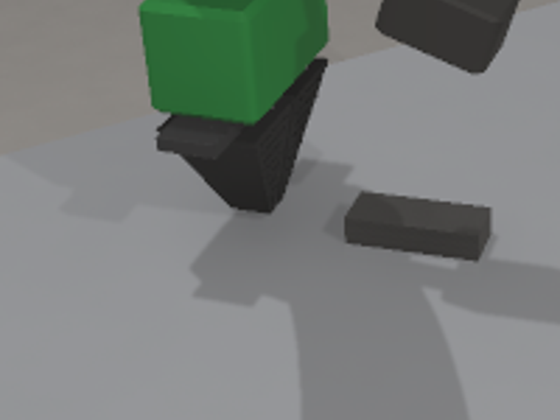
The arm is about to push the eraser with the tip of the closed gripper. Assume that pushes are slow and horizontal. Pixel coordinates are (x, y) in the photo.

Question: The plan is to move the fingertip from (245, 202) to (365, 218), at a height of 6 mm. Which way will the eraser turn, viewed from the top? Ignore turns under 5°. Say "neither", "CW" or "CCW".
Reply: neither
